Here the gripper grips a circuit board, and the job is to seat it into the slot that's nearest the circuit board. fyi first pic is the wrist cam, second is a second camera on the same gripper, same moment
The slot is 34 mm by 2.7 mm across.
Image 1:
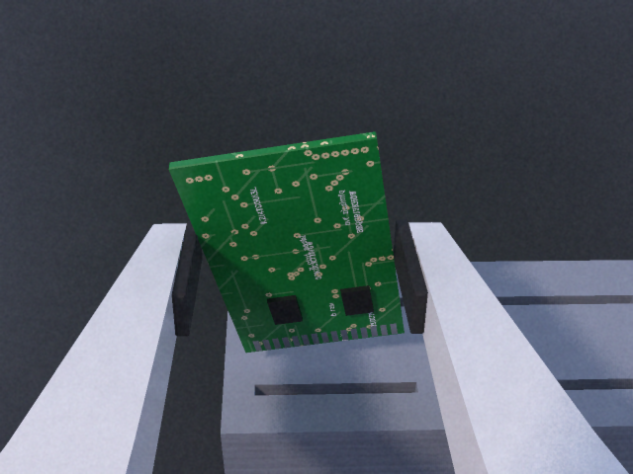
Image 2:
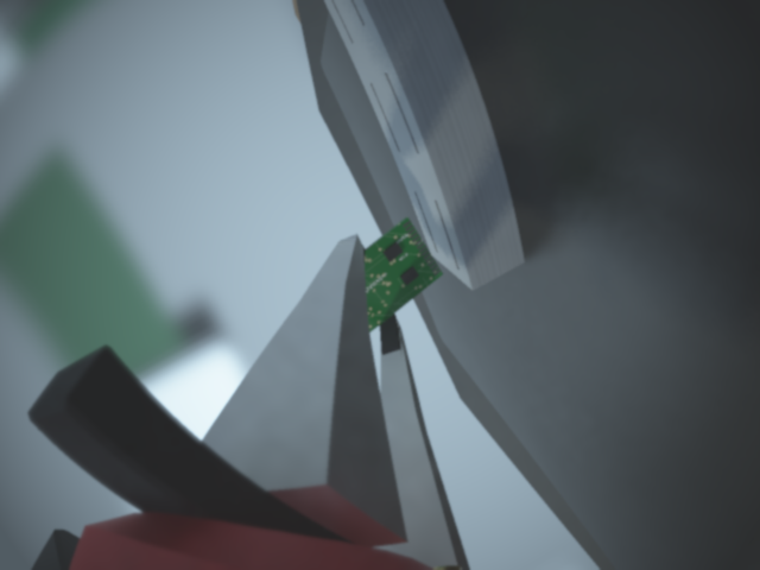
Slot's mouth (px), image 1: (336, 388)
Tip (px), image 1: (324, 340)
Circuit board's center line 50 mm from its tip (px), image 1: (275, 165)
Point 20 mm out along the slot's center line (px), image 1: (340, 326)
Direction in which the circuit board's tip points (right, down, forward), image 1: [0.16, 0.65, 0.74]
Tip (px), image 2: (426, 246)
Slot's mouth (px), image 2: (447, 236)
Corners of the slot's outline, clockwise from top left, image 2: (434, 199), (436, 200), (459, 270), (457, 268)
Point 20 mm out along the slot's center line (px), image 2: (406, 257)
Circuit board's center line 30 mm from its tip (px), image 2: (372, 289)
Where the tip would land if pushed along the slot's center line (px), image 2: (444, 237)
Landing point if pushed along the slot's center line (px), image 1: (323, 367)

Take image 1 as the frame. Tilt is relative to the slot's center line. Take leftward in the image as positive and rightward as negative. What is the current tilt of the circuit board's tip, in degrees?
-10°

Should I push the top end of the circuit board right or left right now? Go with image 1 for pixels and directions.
Right

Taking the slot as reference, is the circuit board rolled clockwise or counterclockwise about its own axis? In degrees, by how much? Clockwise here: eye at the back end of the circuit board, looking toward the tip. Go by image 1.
0°

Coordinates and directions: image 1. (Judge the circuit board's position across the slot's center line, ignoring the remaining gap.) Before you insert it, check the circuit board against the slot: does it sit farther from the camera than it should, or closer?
Farther

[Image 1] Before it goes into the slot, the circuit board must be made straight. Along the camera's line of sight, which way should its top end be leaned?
Away from the camera

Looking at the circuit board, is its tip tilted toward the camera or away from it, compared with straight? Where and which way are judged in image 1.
away
